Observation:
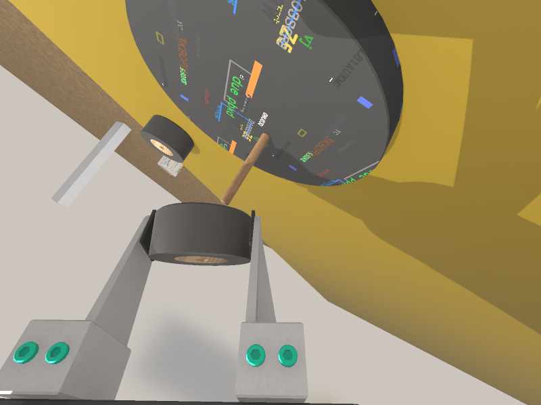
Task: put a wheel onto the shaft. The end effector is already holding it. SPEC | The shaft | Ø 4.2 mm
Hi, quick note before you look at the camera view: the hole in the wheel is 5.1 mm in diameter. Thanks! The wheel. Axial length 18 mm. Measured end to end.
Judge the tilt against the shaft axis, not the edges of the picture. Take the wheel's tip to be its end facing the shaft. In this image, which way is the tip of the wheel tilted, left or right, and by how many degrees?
Left, 26 degrees
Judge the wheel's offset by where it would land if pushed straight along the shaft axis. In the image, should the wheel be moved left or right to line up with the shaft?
Right
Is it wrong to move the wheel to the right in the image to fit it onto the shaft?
No
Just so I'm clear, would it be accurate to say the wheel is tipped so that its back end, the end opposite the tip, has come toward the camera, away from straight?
Yes
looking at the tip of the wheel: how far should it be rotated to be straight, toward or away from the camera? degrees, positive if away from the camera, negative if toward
-11°
